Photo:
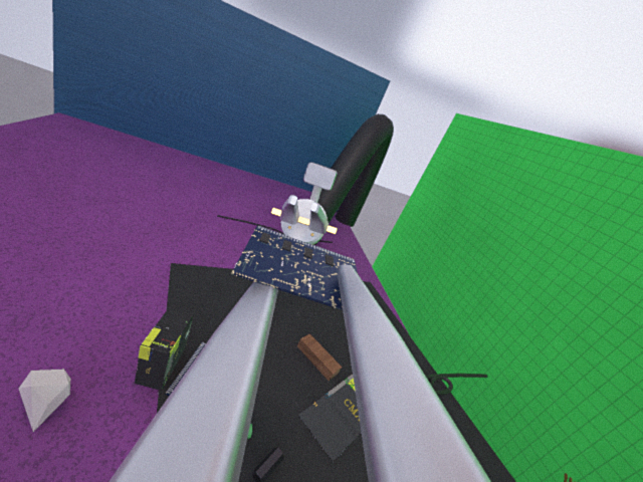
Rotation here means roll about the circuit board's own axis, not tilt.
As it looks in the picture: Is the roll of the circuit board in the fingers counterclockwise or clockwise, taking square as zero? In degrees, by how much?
19° clockwise
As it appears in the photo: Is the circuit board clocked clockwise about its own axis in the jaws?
Yes
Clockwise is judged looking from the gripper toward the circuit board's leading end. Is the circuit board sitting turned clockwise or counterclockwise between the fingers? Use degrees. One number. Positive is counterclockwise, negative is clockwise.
-19
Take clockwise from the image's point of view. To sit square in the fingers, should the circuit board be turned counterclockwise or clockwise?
Counterclockwise
